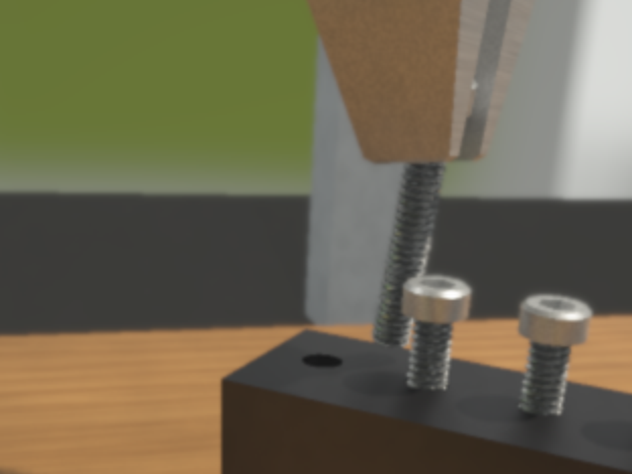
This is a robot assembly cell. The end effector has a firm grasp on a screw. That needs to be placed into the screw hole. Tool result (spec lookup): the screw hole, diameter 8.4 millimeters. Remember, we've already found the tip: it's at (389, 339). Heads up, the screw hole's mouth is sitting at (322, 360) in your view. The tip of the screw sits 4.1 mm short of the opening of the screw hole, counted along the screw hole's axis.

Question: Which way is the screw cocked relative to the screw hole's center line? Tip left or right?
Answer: left
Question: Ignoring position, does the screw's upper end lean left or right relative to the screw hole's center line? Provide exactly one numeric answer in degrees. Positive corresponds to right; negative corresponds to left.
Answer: 5
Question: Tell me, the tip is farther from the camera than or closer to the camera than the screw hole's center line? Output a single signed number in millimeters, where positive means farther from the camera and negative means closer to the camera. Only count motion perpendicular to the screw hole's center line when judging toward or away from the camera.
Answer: 4.1
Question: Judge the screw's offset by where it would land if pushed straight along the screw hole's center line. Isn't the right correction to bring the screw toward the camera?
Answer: Yes
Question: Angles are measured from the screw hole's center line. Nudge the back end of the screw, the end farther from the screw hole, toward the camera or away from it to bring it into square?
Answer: Away from it
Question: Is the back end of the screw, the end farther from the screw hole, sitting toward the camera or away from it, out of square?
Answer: Toward the camera
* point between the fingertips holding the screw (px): (427, 162)
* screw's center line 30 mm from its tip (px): (418, 198)
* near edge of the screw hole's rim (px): (321, 367)
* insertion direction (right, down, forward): [-0.07, 0.90, 0.43]
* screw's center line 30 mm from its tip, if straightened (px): (402, 188)
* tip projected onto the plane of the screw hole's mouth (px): (388, 358)
